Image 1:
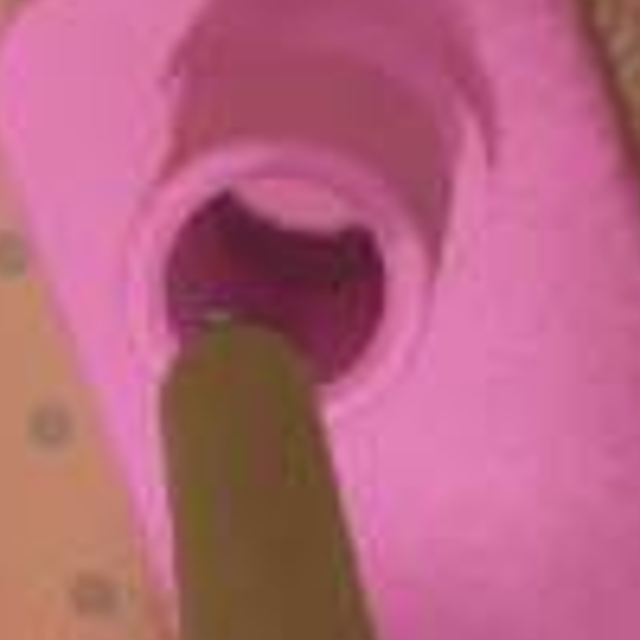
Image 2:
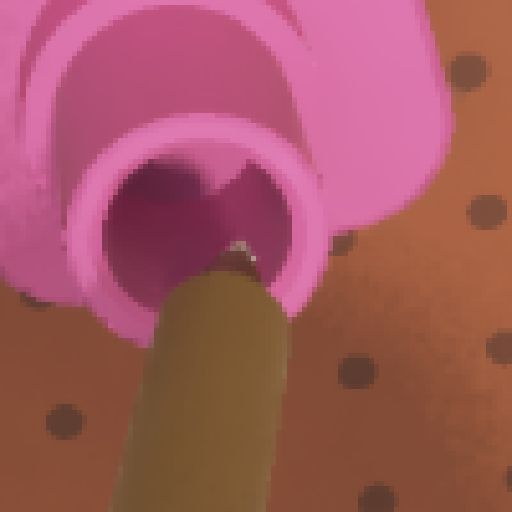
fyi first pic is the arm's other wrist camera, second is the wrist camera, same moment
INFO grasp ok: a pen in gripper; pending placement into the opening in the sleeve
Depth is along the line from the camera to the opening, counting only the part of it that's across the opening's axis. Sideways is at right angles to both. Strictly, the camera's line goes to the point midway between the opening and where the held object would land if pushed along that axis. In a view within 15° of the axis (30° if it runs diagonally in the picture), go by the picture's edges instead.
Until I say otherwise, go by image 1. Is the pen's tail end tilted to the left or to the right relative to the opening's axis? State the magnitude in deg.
Right, 9 deg
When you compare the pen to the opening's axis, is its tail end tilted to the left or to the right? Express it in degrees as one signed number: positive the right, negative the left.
9
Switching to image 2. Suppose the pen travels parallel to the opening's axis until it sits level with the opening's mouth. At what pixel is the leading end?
(236, 230)
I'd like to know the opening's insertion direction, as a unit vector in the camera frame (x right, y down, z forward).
[0.06, -0.38, 0.92]
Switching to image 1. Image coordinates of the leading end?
(223, 317)
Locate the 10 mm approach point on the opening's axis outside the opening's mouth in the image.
(251, 351)
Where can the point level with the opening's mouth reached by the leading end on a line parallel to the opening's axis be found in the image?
(228, 304)
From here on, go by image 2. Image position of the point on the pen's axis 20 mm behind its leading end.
(212, 383)
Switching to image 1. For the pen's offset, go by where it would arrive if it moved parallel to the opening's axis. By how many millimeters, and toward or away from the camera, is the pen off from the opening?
1 mm away from the camera.
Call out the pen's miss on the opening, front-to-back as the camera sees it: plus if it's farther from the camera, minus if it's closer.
+1 mm
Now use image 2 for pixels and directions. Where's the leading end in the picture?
(240, 245)
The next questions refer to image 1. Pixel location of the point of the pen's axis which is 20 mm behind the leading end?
(246, 451)
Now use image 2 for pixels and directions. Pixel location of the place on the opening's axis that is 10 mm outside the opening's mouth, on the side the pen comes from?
(212, 307)
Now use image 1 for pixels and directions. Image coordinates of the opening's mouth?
(272, 292)
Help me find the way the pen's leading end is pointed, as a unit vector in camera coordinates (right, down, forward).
[-0.16, -0.14, 0.98]
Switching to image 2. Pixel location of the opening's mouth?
(198, 239)
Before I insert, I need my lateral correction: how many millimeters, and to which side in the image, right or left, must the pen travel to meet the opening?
2 mm, left
